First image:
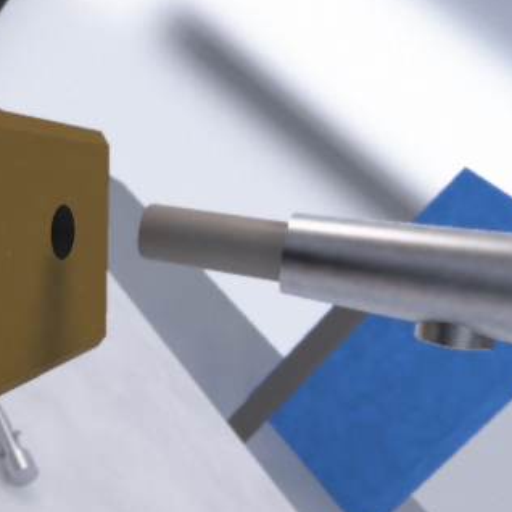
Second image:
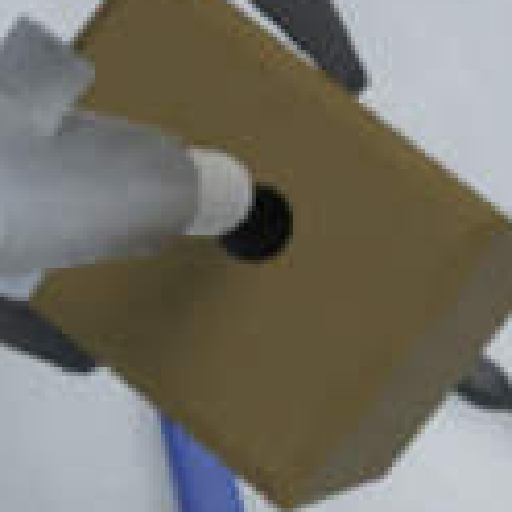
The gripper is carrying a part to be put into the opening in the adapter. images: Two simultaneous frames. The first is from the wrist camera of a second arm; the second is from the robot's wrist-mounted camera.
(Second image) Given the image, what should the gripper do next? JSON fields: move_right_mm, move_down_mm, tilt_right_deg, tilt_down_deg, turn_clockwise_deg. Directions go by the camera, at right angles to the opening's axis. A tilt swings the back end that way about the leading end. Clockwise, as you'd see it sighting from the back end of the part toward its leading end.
{"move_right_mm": 0.7, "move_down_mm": 1.3, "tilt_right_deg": 4, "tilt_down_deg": -5, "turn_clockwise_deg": 0}
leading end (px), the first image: (147, 231)
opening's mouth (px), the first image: (63, 232)
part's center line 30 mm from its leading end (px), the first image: (456, 279)
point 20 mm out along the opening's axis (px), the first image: (239, 240)
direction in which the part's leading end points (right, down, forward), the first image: [-0.92, -0.17, 0.35]
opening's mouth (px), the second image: (254, 223)
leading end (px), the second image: (212, 193)
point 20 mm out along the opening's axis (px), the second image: (186, 198)
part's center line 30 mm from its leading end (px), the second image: (45, 186)
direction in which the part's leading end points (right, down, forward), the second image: [0.21, -0.03, 0.98]
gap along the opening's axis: 10.5 mm
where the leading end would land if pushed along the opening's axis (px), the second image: (246, 206)
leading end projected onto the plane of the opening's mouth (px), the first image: (57, 227)
